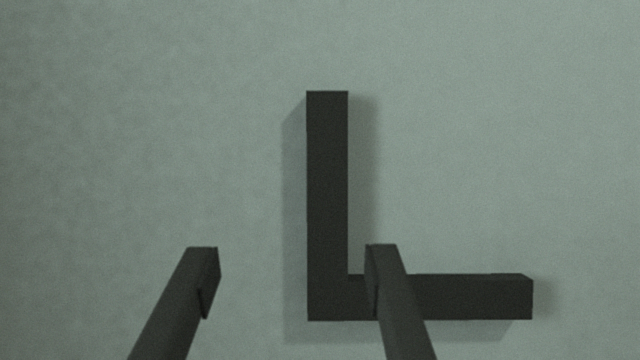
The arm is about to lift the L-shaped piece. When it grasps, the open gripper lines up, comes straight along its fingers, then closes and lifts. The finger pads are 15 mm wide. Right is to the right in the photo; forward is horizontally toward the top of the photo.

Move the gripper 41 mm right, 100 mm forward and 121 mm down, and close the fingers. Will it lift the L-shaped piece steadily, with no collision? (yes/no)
no

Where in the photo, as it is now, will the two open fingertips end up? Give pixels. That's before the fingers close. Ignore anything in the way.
(319, 73) and (402, 72)

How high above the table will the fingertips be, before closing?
14 mm
